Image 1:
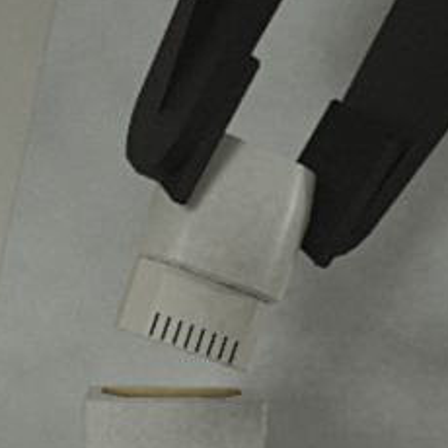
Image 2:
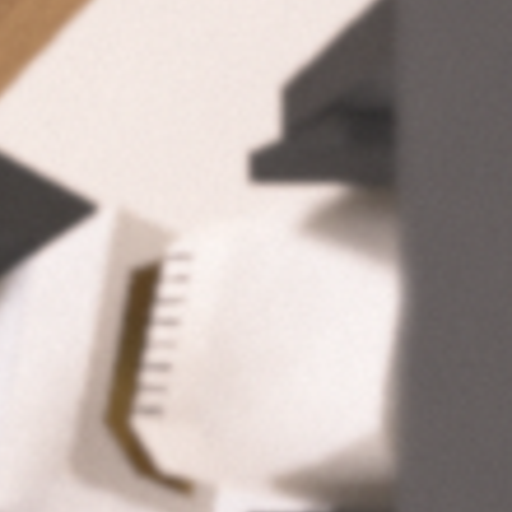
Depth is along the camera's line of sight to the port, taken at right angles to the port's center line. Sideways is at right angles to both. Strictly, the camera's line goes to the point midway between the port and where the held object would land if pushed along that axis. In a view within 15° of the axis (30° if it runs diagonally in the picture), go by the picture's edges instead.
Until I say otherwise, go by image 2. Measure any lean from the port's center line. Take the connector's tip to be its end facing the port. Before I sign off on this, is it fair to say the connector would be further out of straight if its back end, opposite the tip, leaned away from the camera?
No
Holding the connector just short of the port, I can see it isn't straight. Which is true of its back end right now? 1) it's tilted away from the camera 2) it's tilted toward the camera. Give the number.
2
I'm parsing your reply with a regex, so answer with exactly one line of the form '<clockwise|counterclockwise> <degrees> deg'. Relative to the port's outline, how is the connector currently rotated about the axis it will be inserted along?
counterclockwise 9 deg
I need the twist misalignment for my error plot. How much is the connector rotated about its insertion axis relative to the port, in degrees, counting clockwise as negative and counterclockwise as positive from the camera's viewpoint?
9°
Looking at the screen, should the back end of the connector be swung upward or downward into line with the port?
upward
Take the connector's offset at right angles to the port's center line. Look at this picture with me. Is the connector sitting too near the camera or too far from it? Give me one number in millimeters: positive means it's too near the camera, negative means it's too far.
+1.9 mm
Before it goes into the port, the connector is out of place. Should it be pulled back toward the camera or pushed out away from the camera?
Pushed out
